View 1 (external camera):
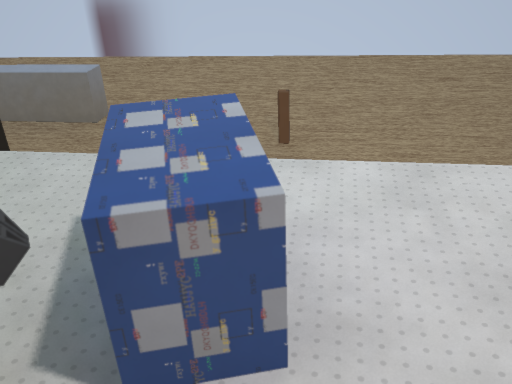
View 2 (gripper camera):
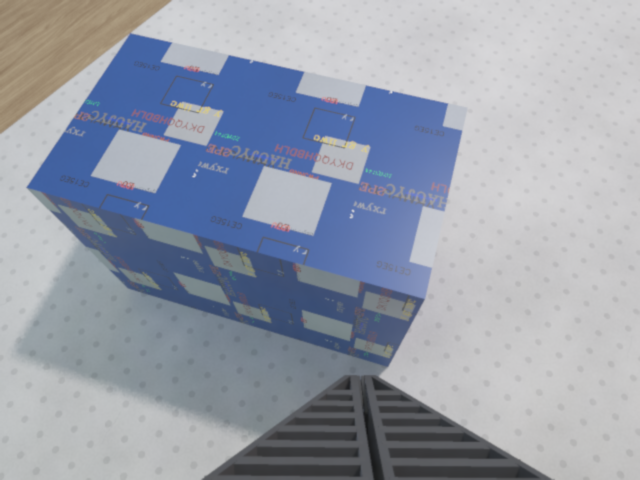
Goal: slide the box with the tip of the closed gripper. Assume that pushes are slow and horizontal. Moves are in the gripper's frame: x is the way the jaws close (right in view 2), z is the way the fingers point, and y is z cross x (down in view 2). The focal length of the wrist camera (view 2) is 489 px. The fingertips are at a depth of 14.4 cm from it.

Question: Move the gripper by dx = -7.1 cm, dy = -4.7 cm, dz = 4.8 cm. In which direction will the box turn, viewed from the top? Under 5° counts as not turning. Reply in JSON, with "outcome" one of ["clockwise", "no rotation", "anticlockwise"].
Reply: {"outcome": "clockwise"}
